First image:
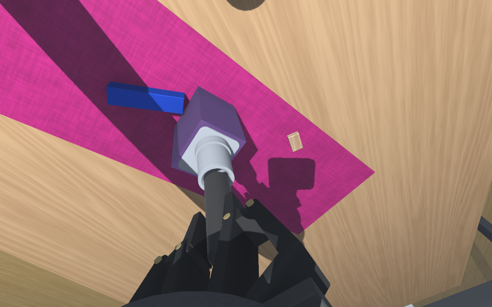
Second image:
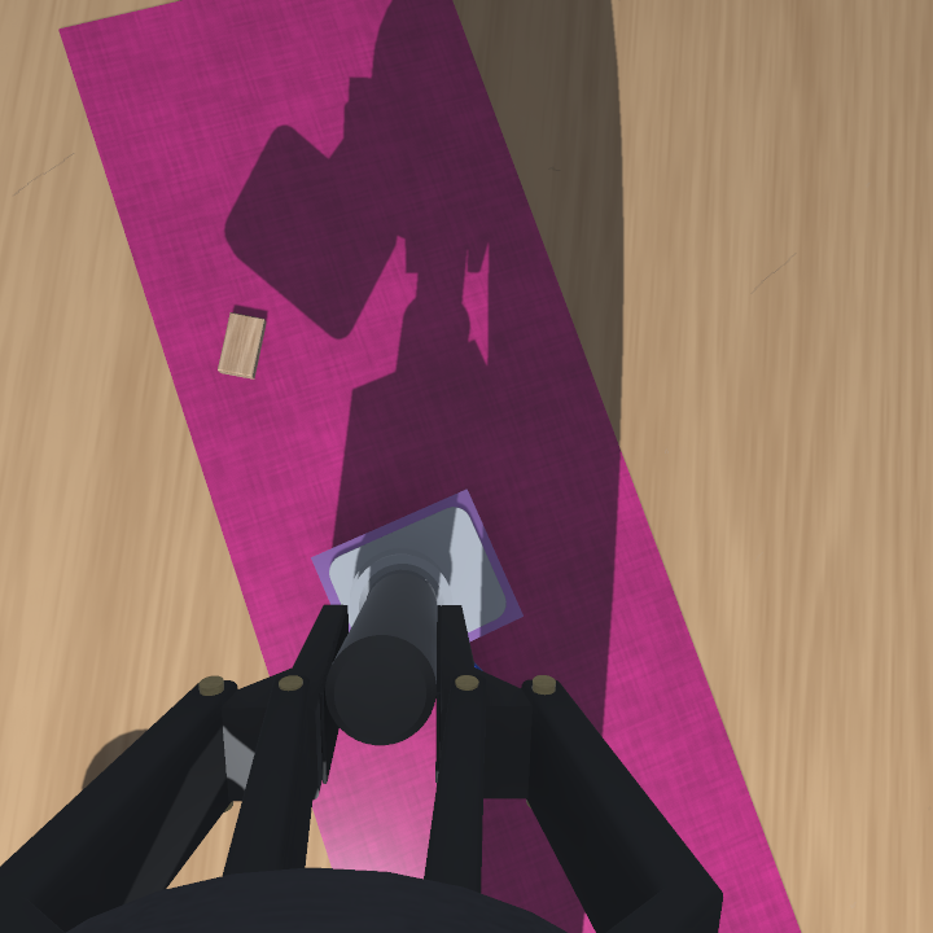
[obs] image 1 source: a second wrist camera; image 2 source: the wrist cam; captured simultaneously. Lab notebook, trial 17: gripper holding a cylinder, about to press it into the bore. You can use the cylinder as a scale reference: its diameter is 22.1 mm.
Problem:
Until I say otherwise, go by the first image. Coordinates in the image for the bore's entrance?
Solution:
[216, 179]
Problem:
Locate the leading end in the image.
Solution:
[216, 180]
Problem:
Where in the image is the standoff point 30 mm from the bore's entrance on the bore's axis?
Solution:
[219, 205]
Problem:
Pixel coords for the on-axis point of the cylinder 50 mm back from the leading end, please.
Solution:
[221, 220]
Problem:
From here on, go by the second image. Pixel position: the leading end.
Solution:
[401, 607]
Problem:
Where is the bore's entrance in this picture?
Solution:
[401, 606]
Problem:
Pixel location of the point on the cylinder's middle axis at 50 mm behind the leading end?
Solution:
[391, 649]
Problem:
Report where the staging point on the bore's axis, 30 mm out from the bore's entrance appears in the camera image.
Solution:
[403, 615]
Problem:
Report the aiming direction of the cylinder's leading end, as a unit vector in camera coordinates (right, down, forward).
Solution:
[-0.04, 0.00, 1.00]
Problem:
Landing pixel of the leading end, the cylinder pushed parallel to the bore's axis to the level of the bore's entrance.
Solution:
[401, 607]
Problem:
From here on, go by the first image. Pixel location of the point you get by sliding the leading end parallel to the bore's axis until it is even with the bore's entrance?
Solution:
[216, 179]
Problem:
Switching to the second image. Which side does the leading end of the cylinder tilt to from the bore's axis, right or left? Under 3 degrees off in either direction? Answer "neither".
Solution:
right
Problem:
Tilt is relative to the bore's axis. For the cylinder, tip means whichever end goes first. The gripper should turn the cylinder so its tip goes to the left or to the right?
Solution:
So the tip goes to the left.
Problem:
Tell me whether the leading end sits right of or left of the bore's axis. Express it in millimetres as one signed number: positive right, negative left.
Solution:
0.0
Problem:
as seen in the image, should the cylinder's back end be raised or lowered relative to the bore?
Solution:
it should be raised.
